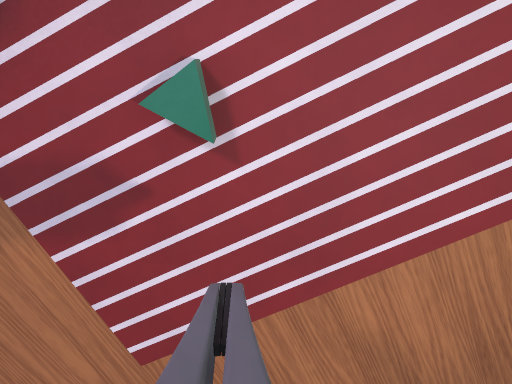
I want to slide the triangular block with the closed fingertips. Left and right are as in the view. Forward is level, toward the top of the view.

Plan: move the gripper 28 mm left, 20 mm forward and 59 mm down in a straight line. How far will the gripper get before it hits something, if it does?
All the way
